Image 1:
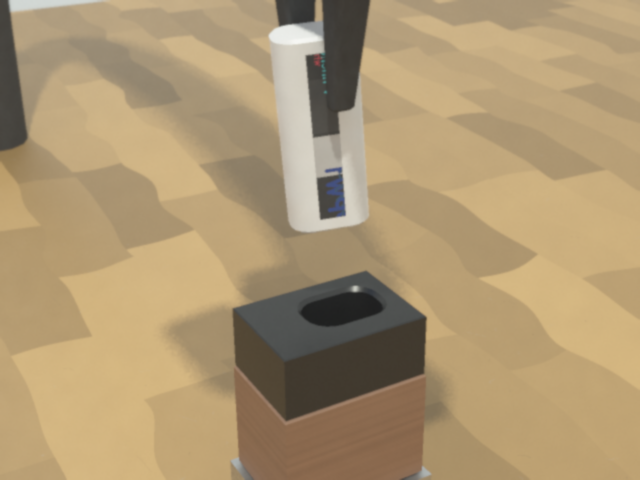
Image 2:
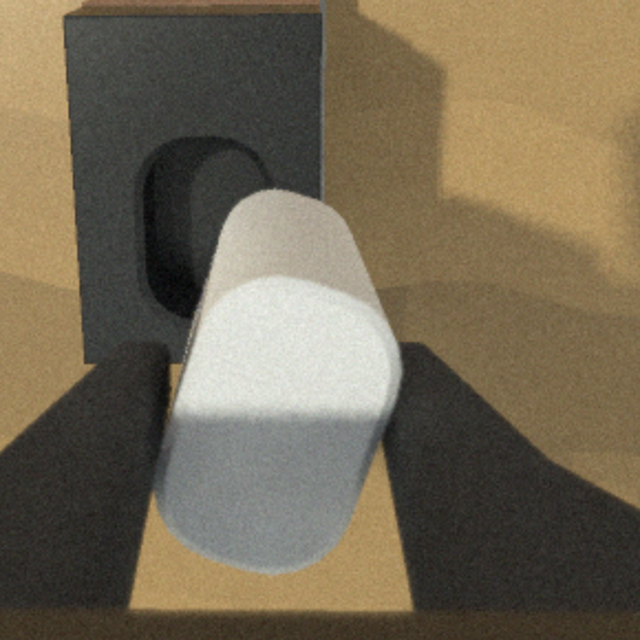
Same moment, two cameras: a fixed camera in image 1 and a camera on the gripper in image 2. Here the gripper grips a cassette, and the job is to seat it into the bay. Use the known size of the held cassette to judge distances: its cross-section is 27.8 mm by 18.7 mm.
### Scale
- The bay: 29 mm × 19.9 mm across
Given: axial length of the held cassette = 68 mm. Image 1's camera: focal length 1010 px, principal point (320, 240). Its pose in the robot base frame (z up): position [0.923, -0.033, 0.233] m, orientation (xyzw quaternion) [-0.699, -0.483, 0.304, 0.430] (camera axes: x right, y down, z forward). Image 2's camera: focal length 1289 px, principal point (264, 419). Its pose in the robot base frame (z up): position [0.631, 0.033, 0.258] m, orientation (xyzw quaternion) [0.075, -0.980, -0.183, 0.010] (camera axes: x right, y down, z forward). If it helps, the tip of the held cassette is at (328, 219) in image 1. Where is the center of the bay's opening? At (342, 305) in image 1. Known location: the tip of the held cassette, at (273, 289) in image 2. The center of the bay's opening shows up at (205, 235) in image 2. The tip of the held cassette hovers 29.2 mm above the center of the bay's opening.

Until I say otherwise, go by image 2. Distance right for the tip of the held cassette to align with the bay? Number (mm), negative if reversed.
-11
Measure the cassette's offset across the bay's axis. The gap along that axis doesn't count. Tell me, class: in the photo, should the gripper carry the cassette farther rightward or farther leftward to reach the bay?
It should carry it farther leftward.
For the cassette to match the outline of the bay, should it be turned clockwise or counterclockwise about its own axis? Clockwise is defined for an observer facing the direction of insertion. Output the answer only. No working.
Counterclockwise
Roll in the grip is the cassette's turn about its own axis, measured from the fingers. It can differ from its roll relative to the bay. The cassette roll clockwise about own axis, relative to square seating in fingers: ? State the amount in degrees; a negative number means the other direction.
18
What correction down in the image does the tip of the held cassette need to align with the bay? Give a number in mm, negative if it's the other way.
-1
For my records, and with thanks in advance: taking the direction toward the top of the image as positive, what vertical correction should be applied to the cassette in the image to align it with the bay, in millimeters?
+1 mm
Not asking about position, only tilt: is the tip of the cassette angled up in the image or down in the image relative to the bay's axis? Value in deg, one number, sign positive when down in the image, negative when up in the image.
4
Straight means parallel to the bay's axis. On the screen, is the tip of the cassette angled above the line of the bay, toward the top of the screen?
No
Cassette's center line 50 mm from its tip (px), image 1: (317, 83)
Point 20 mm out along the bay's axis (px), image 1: (342, 255)
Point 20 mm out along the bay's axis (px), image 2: (198, 266)
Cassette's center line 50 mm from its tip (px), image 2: (274, 382)
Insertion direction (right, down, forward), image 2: [0.01, -0.36, 0.93]
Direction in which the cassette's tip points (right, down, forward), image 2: [0.00, -0.29, 0.96]
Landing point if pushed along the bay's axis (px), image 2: (273, 241)
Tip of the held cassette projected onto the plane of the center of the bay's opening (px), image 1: (329, 291)
